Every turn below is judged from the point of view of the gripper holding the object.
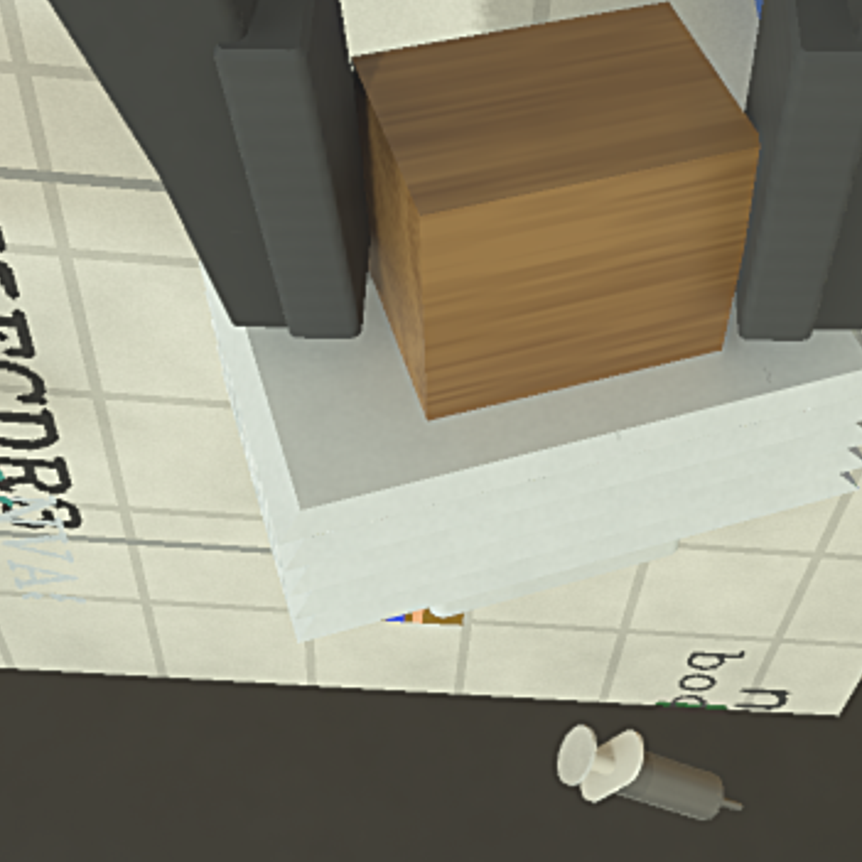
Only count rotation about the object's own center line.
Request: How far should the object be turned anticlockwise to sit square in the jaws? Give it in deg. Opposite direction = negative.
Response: -20
